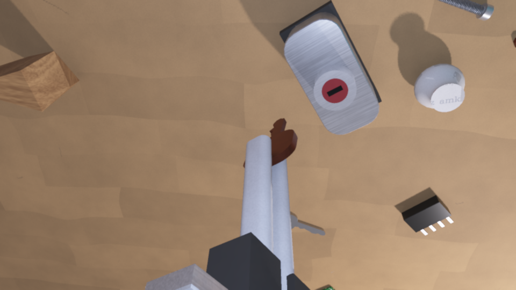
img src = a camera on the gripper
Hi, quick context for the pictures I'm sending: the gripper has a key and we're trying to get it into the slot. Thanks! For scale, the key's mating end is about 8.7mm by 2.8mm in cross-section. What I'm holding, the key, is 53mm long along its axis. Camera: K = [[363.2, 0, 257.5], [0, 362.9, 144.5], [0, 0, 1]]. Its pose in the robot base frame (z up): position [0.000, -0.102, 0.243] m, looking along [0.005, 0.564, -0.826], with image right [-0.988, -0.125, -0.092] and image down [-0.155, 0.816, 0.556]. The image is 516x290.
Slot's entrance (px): (334, 91)
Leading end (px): (279, 121)
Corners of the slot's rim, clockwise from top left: (326, 92), (340, 85), (343, 89), (329, 96)
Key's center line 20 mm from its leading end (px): (275, 135)
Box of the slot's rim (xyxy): [326, 85, 343, 96]
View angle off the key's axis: 23 degrees
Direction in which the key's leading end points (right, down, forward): [0.17, -0.44, 0.88]
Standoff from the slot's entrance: 5 mm
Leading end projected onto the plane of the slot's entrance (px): (280, 118)
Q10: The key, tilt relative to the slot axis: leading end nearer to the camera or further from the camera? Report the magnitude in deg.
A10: 1 degree further
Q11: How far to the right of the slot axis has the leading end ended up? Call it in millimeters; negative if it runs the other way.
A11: -29
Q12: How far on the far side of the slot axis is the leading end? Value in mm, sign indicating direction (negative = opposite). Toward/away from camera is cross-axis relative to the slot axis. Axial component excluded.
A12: 21
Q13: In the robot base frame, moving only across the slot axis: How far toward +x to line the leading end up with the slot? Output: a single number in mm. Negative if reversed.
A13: -27
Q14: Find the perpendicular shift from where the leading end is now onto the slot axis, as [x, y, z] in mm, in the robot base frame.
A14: [-27.3, -23.0, 0.0]
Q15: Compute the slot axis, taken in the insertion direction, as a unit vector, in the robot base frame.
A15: [-0.09, 0.11, -0.99]
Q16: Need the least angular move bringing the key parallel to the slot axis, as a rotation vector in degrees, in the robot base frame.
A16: [-1, 0, 0]
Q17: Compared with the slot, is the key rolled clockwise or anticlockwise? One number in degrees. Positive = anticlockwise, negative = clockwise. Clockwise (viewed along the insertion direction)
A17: 0
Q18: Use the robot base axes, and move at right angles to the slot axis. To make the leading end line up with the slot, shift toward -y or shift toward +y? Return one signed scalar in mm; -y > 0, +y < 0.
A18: 23
